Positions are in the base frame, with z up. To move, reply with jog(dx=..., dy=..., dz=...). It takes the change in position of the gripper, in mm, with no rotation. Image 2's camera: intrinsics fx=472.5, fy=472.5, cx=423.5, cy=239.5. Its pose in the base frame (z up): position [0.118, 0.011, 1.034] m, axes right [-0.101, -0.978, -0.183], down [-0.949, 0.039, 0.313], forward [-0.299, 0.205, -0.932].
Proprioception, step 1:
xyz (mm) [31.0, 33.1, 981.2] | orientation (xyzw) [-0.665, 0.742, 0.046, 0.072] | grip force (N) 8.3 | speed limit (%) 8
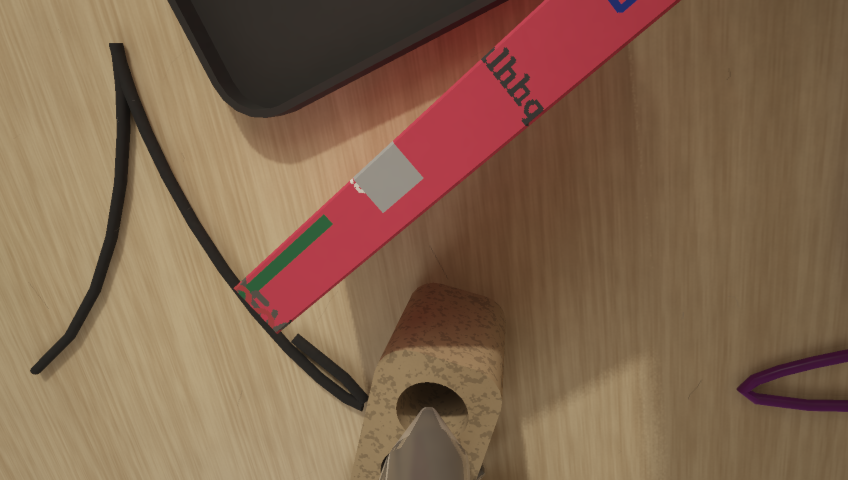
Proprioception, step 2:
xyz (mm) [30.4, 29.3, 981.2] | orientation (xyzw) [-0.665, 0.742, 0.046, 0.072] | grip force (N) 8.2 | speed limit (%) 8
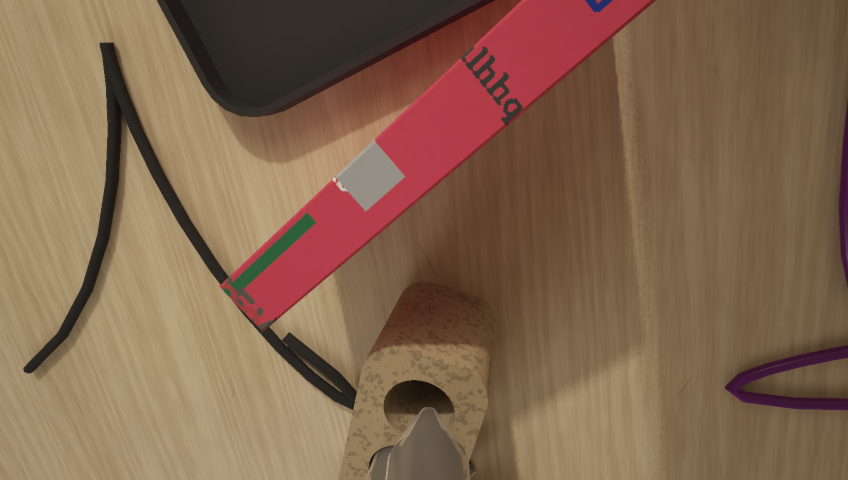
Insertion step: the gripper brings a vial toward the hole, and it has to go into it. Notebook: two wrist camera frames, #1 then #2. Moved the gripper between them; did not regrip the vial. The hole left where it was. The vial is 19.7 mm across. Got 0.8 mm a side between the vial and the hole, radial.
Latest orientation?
[-0.665, 0.742, 0.046, 0.072]
